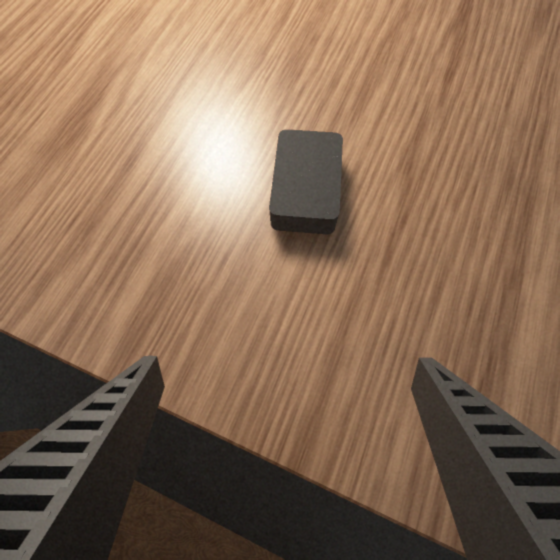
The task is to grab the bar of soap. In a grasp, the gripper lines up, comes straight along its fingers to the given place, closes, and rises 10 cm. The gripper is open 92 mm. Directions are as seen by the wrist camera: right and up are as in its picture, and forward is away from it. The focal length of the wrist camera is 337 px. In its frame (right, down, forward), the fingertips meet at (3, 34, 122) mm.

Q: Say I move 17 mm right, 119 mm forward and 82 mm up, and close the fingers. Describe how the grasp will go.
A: It slips out as the fingers close.

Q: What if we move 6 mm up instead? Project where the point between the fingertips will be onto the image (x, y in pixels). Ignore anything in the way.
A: (286, 355)

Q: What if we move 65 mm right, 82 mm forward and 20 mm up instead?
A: (391, 302)

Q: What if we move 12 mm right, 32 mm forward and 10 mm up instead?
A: (311, 331)

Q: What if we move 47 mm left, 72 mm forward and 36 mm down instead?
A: (202, 400)

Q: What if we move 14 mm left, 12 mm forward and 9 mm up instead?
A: (250, 342)

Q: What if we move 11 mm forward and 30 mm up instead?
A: (286, 288)

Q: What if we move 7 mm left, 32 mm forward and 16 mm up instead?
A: (270, 319)

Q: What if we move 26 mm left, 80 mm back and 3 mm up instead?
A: (93, 523)
